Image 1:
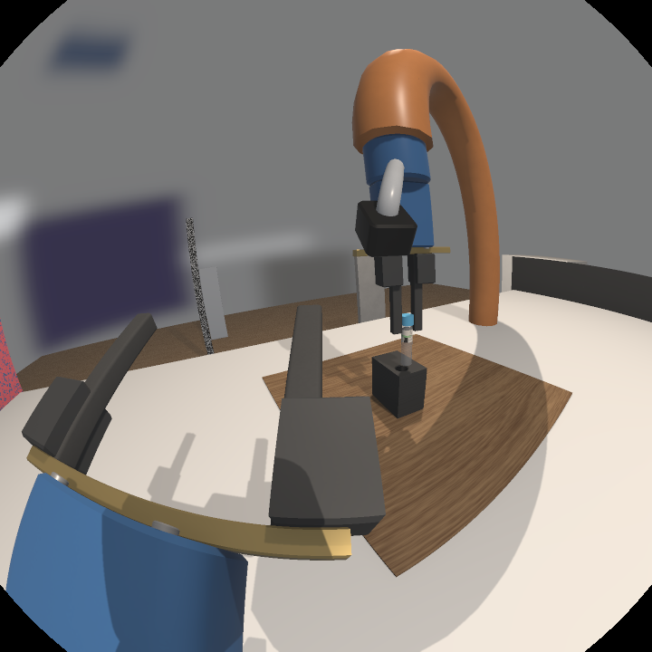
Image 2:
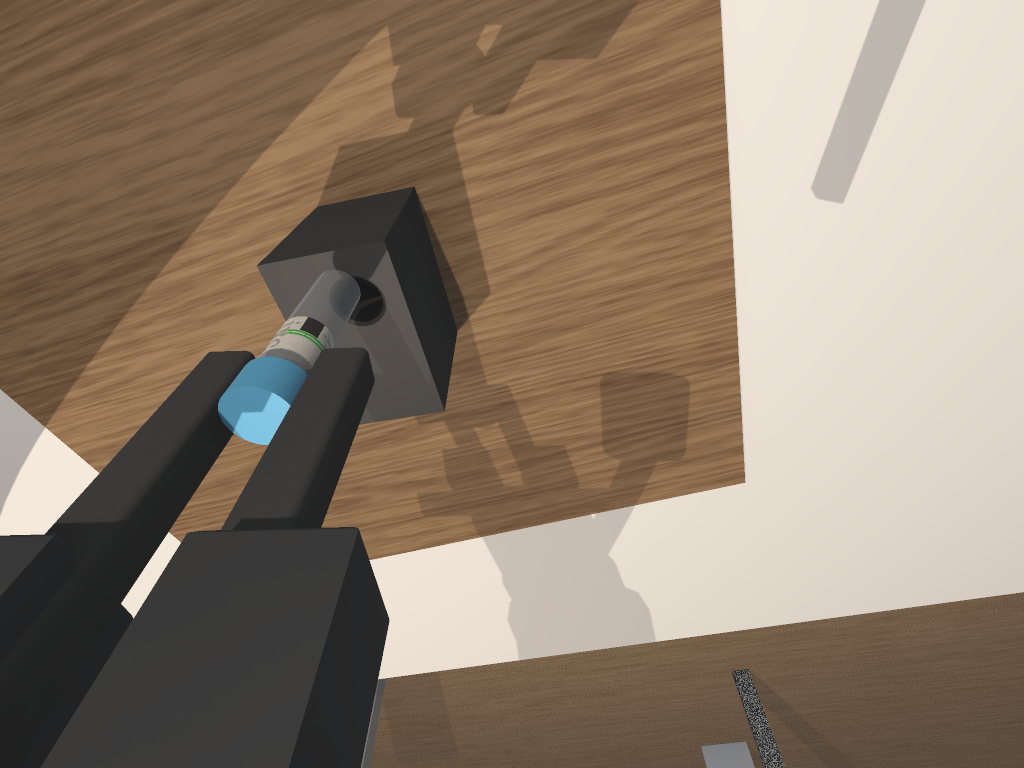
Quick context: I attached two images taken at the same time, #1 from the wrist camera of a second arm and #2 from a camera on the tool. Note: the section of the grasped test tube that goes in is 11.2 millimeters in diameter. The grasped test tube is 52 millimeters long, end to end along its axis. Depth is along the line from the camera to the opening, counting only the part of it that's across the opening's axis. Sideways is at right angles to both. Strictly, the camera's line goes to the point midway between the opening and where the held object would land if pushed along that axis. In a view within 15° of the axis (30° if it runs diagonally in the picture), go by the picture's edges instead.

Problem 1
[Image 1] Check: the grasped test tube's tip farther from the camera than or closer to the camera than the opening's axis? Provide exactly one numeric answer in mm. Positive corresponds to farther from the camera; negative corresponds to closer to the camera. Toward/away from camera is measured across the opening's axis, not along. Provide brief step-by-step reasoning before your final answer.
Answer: Image 1: leading end at (406, 363), opening at (401, 368)
Image 2: leading end at (339, 288), opening at (358, 301)
Let g be the gap along the axis, d the offset away from image 1's camera, and s the offset to the right in image 1
s ≈ 4.6 mm
In image 1 it looks 4.4 mm out along the axis: 0.9 g + 0.44 d = 4.4
In image 2 it looks -0.8 mm out along the axis: 0.52 g + 0.84 d + 0.13 s = -0.8
Solving: g = 8.2 mm, d = -6.7 mm
Answer: -6.7
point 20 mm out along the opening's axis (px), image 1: (402, 350)
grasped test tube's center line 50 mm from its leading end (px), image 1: (406, 316)
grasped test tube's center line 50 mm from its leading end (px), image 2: (262, 411)
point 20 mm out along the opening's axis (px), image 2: (338, 338)
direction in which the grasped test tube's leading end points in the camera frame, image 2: [-0.01, -0.59, 0.80]
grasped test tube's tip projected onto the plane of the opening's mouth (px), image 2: (347, 275)
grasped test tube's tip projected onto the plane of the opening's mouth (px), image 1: (405, 371)
